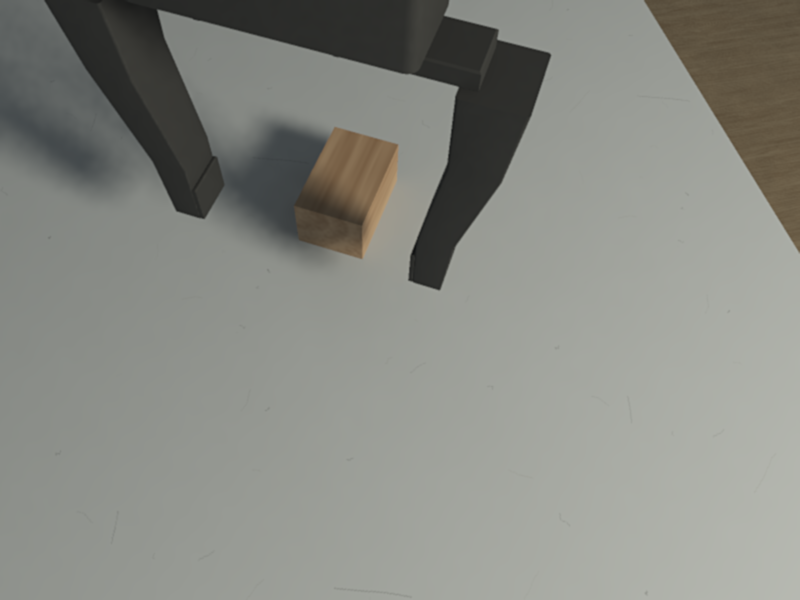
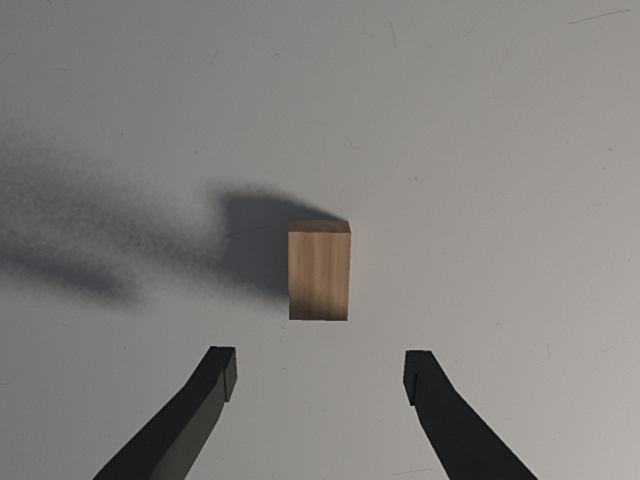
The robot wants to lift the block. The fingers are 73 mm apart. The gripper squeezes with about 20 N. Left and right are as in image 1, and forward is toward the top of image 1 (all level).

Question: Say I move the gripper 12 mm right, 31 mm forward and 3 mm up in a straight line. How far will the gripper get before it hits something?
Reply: All the way
